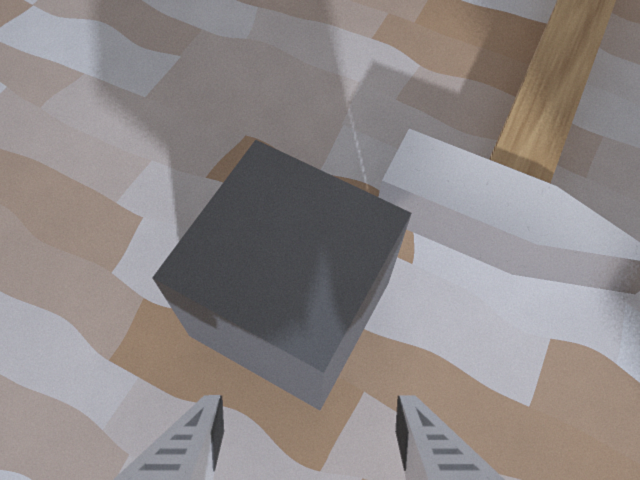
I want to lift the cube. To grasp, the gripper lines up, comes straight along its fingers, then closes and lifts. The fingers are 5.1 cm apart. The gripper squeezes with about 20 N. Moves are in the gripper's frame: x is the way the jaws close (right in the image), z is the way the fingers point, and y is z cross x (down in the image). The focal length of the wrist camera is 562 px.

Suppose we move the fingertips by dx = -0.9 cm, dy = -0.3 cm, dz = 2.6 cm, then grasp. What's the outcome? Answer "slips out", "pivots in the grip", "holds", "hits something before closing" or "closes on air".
slips out

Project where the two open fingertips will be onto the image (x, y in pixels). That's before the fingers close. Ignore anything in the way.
(208, 359) and (360, 359)

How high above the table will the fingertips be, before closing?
4.8 cm
